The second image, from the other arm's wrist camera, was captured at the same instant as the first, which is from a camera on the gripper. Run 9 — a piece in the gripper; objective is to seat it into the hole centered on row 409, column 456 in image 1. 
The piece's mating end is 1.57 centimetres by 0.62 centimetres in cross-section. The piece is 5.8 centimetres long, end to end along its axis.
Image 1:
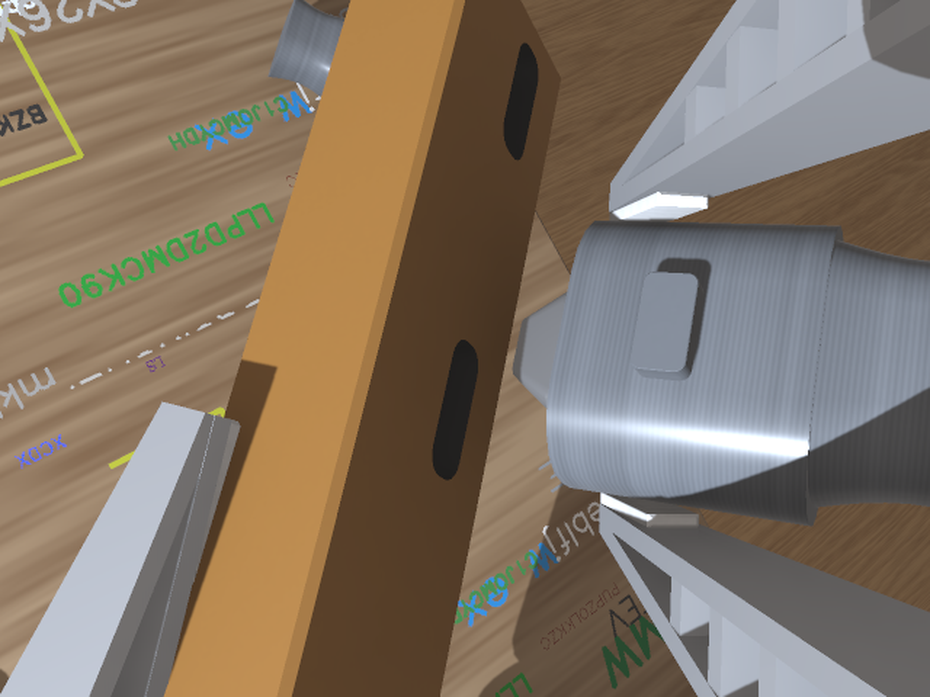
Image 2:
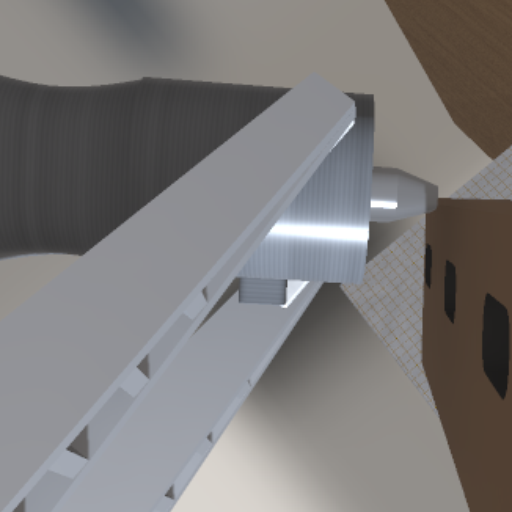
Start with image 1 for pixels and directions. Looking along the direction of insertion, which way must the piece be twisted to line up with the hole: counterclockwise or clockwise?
clockwise
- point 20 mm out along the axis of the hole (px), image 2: [284, 286]
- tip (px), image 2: [434, 199]
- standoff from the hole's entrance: 1 mm

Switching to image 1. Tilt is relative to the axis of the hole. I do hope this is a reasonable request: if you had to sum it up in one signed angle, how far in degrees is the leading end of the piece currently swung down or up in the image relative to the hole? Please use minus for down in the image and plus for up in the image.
+3.8°
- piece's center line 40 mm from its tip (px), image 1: [859, 378]

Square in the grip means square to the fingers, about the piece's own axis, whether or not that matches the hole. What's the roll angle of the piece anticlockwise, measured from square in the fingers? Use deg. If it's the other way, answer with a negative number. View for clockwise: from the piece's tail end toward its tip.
-17.2
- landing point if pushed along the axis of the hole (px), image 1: [511, 347]
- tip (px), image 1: [521, 348]
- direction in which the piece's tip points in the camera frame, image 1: [-0.89, -0.08, 0.44]

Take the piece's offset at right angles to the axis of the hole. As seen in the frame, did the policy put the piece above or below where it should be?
Above

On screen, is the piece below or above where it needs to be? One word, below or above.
above

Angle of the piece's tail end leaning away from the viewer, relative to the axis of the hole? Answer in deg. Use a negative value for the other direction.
1.1
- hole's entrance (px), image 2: [449, 290]
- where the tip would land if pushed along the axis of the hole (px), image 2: [444, 199]

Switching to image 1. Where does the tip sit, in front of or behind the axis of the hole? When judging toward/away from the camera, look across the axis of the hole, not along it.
behind
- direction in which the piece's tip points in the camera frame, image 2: [0.99, 0.05, 0.10]
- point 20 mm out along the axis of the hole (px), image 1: [625, 418]

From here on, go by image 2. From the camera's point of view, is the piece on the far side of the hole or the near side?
The far side

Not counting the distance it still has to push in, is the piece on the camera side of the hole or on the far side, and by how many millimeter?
On the far side, 12 mm.

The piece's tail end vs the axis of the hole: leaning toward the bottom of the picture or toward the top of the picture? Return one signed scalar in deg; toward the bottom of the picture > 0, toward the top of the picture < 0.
-2.2
